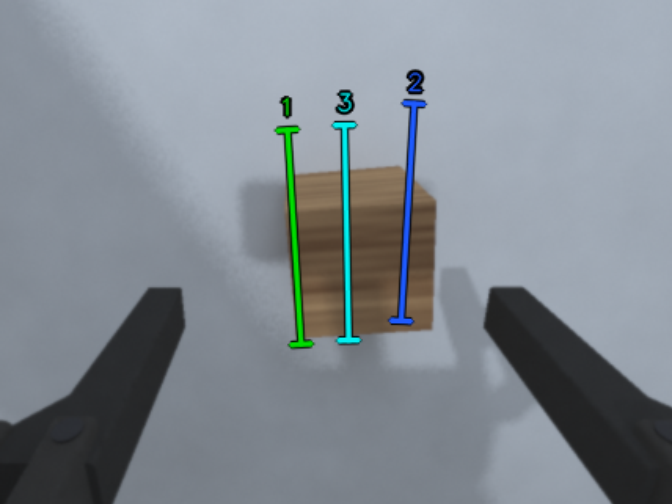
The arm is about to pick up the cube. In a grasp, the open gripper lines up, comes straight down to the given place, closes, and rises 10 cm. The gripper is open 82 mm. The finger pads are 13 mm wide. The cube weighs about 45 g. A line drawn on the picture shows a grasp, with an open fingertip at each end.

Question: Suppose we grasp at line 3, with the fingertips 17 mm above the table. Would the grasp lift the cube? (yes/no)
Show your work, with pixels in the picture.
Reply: Open fingertips: [344, 125] and [348, 340]
Way in: clear.
The fingers overlap it by 25 mm from their tips.
Width at the pads: 41 mm
Once gripped, the pads press on it head-on.
Weight: about 45 g
Center of mass: [352, 244], 2 mm horizontally from the middle of where it's gripped
The pads can hold that.
Answer: yes
